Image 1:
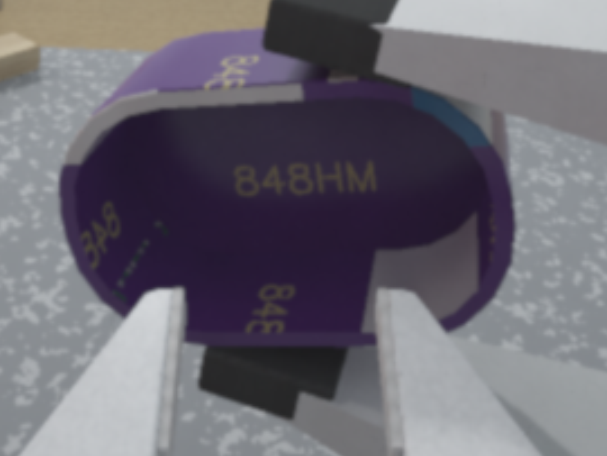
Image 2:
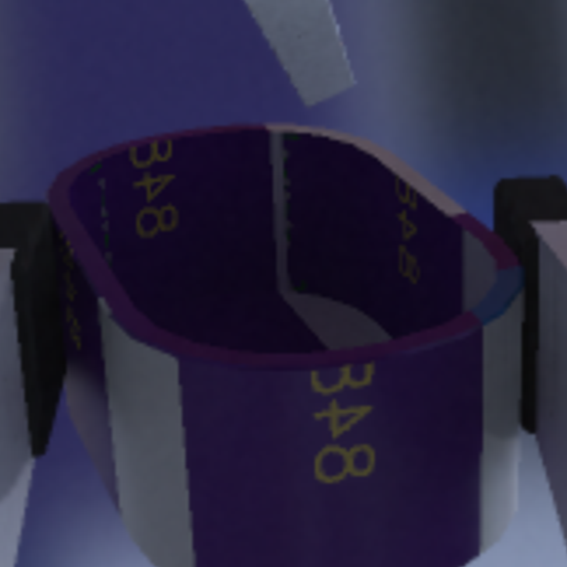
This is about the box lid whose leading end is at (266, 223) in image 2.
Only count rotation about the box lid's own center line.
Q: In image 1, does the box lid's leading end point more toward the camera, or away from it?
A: toward
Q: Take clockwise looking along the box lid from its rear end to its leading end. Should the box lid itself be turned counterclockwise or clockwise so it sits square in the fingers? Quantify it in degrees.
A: counterclockwise, 18.6 deg
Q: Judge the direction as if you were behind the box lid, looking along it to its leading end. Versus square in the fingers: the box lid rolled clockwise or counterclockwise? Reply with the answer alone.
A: clockwise
